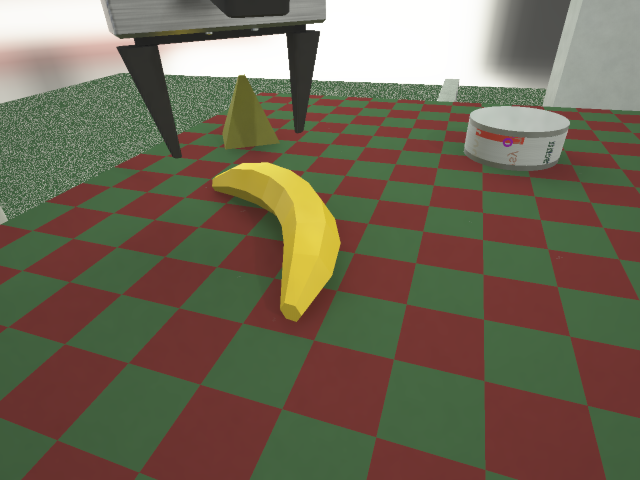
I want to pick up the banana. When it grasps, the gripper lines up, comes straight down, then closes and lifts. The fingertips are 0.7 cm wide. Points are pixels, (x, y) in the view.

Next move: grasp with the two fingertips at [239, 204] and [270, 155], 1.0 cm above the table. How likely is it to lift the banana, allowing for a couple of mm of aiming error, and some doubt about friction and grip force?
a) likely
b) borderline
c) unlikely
b
